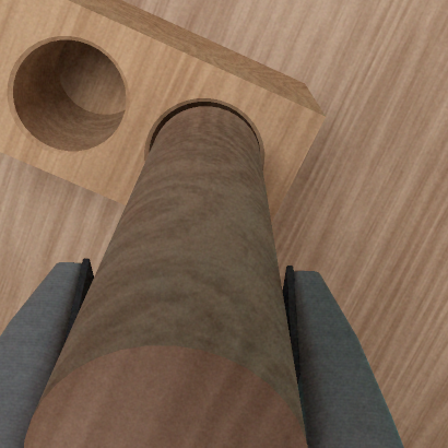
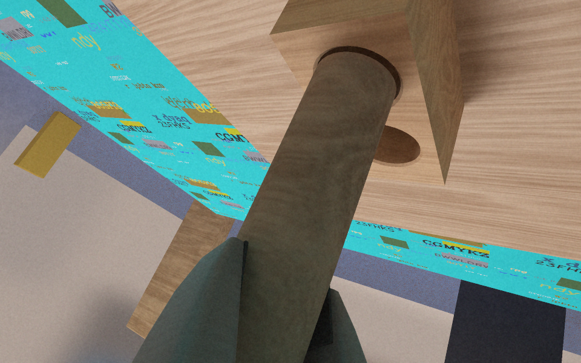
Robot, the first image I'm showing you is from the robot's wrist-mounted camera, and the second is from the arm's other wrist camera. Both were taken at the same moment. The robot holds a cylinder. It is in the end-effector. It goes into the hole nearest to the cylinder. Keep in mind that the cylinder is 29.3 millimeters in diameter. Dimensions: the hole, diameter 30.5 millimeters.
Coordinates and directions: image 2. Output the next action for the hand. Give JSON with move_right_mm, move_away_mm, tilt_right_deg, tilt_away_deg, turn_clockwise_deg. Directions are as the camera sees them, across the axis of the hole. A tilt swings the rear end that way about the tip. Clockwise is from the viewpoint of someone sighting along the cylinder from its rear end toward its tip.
{"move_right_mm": 0.4, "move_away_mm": 0.4, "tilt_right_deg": 0, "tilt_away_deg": 0, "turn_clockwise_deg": 0}
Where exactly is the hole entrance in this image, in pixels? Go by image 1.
(204, 157)
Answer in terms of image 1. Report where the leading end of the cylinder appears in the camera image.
(206, 159)
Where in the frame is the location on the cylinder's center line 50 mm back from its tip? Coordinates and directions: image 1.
(195, 239)
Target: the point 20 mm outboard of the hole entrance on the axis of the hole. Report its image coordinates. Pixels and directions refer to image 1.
(200, 182)
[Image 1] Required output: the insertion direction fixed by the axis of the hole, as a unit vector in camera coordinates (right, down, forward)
[0.02, -0.24, 0.97]
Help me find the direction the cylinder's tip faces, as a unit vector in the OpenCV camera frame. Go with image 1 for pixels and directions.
[0.02, -0.24, 0.97]
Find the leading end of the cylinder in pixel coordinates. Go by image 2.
(354, 84)
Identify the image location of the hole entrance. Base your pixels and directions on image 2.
(356, 82)
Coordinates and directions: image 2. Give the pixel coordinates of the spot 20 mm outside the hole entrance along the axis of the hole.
(337, 128)
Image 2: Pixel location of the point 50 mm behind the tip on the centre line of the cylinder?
(302, 210)
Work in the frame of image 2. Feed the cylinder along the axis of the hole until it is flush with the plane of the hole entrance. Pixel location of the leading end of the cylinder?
(355, 81)
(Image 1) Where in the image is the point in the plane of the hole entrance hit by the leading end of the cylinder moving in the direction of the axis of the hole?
(206, 157)
